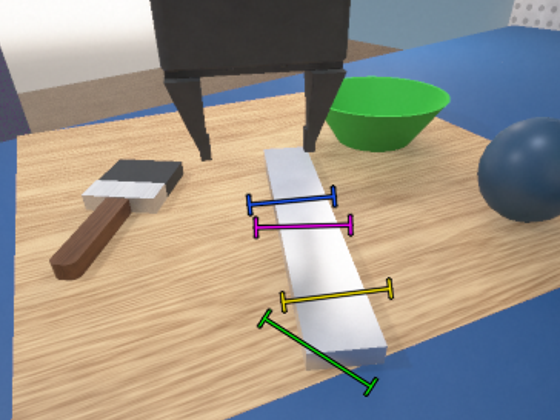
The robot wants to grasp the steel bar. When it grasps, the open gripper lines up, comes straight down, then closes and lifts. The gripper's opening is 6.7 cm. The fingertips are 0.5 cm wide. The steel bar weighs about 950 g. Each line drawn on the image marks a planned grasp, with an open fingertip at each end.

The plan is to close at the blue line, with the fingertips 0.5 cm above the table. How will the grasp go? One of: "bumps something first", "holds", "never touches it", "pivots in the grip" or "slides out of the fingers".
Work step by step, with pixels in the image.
Open fingertips: (249, 204) and (333, 196)
Way in: clear.
The fingers overlap it by 0.8 cm from their tips.
Width at the pads: 3.9 cm
Once gripped, the pads press on it head-on.
Weight: about 950 g
Center of mass: (305, 224), 3.9 cm horizontally from the middle of where it's gripped
That's more twist than the pads can resist.
Answer: pivots in the grip
